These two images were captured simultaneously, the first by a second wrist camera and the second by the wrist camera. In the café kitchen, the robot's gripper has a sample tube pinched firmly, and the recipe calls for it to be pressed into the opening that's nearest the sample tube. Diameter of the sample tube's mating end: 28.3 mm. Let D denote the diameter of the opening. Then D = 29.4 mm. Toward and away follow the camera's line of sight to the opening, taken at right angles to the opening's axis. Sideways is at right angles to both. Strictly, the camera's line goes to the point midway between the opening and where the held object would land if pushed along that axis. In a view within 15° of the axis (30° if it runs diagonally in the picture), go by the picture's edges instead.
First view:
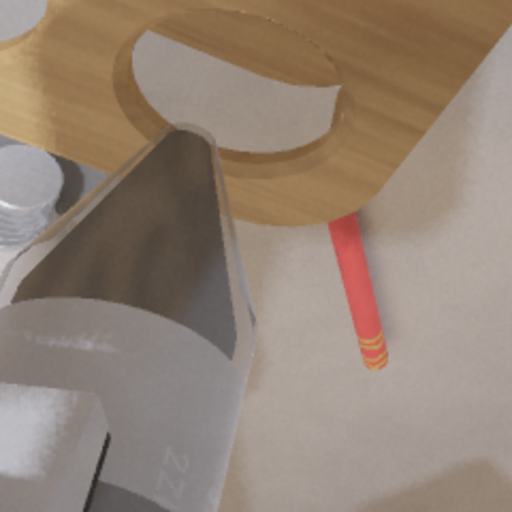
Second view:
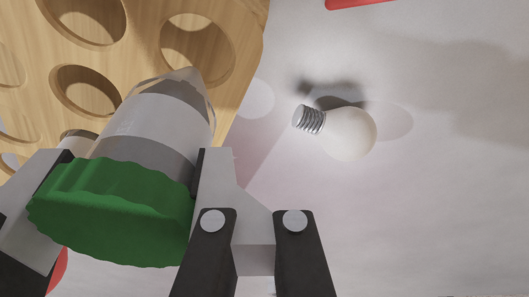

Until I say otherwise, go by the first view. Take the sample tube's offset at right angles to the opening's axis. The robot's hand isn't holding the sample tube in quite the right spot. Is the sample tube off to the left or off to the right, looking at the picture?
It's off to the left.

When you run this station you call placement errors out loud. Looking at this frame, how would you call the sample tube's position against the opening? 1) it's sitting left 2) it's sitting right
1
